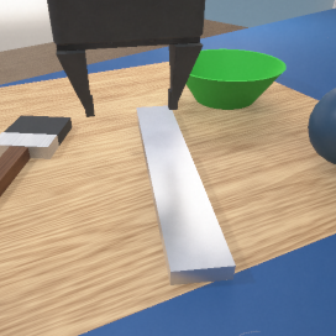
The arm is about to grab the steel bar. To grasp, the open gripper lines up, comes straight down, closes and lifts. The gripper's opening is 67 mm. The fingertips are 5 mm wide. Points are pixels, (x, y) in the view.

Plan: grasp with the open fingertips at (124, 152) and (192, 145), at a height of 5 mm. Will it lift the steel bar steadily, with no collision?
No.
